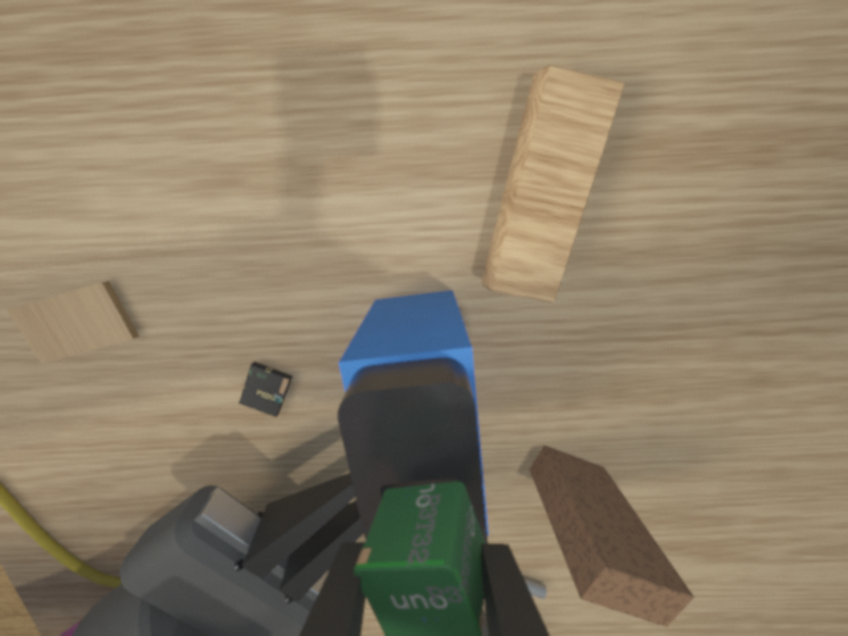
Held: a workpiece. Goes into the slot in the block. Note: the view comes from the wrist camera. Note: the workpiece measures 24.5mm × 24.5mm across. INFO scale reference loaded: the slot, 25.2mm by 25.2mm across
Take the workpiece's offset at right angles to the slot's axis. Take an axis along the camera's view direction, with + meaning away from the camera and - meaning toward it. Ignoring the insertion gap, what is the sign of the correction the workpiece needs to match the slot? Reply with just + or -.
+

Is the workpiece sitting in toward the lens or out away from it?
in

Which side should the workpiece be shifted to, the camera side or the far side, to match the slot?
The far side, 8 mm.

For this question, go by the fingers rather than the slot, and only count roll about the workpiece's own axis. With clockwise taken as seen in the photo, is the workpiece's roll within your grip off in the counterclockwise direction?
Yes

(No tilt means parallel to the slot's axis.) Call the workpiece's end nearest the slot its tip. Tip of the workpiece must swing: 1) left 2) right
1

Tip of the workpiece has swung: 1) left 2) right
2

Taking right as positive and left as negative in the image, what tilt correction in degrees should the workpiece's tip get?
-11°

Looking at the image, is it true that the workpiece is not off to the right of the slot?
No

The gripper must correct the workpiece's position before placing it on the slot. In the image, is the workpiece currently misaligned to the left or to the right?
To the right

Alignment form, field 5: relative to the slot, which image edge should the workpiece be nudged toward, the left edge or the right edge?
Left edge

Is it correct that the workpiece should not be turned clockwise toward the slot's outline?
No
